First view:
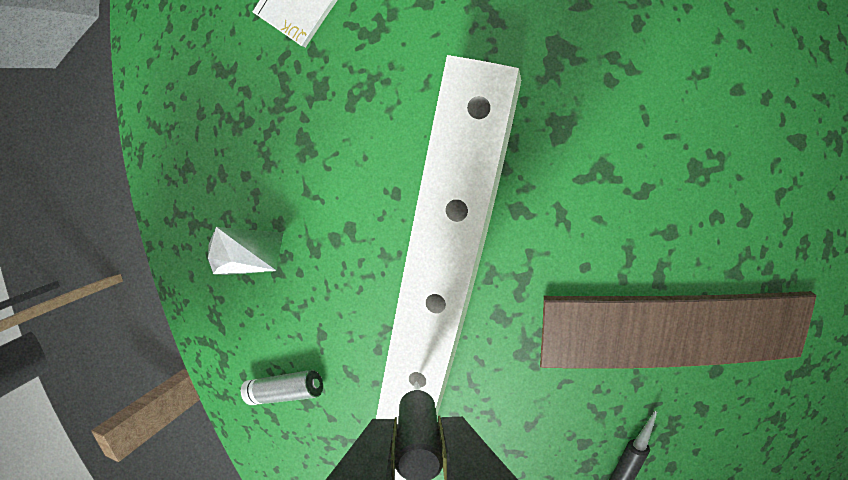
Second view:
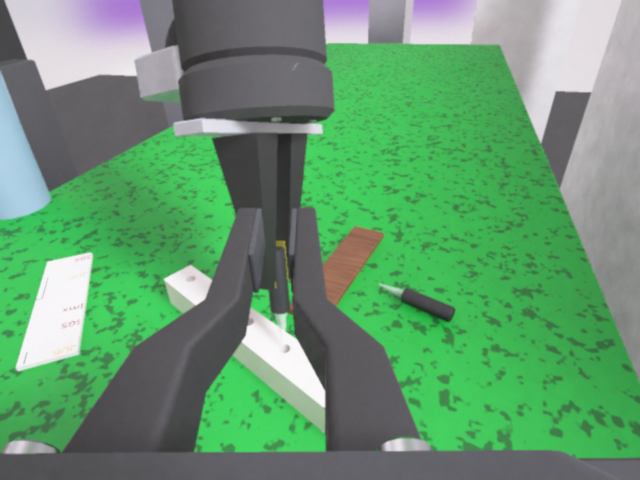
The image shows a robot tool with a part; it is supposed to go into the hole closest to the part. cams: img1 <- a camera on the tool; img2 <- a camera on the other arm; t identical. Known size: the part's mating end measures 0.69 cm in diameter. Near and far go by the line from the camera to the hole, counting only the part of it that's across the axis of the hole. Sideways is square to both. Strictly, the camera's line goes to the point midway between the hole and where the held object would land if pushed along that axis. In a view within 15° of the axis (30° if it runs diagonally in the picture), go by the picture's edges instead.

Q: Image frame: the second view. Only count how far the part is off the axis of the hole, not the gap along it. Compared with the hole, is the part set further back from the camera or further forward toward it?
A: Further back

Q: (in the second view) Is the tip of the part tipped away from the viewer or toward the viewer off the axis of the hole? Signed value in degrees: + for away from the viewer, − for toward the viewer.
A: -22

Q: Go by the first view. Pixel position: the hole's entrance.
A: (417, 380)

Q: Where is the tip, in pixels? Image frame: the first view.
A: (416, 383)

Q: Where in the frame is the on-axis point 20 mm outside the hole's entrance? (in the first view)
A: (400, 410)

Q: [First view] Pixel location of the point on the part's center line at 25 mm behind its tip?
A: (417, 410)

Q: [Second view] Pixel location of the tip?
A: (283, 344)

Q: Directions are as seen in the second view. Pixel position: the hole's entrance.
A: (284, 348)

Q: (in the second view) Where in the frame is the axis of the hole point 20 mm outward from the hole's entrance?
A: (281, 324)

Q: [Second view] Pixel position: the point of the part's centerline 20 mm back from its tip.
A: (280, 312)

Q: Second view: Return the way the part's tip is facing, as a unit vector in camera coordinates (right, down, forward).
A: [0.08, 0.98, 0.20]

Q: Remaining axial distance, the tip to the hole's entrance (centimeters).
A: 0.31 cm

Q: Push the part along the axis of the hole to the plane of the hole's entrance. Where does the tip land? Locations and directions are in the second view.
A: (284, 347)

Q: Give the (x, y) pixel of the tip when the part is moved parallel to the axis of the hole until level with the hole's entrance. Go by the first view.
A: (418, 379)

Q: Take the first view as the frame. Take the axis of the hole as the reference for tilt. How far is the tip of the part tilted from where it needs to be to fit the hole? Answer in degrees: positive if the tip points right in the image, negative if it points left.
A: -10°
